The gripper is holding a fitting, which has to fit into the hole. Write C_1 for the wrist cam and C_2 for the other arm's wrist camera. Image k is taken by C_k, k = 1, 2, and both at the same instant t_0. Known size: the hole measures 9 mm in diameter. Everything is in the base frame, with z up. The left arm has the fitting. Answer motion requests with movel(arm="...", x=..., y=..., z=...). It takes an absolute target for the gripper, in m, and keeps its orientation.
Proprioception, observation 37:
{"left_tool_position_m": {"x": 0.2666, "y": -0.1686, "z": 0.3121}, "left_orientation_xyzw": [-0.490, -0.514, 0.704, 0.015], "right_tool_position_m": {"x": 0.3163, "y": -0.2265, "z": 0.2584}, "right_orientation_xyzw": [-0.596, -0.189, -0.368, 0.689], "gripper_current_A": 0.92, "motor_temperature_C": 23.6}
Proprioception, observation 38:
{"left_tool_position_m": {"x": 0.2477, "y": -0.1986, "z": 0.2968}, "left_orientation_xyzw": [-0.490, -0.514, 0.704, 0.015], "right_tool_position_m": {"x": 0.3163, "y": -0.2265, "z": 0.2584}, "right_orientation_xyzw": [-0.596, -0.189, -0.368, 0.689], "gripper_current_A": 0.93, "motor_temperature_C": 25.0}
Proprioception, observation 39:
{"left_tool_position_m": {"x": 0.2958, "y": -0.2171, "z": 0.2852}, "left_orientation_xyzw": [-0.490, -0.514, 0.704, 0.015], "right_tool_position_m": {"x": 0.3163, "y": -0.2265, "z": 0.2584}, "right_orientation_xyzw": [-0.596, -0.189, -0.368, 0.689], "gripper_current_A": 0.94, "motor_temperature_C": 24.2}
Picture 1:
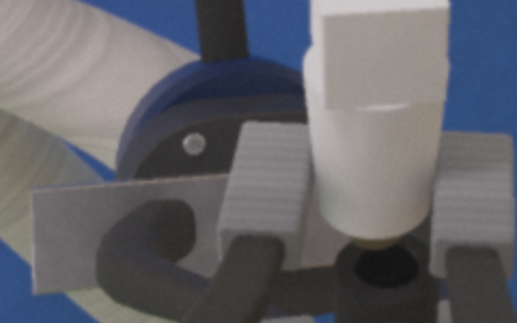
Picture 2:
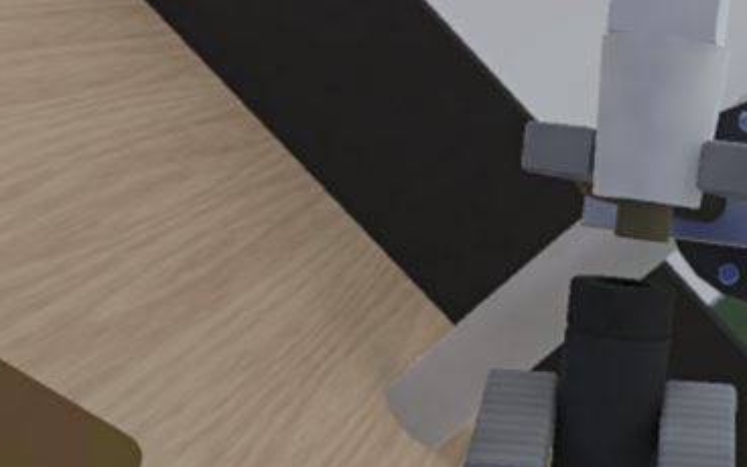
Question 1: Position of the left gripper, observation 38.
{"x": 0.2477, "y": -0.1986, "z": 0.2968}
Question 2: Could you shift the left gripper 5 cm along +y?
movel(arm="left", x=0.2958, y=-0.1671, z=0.2852)
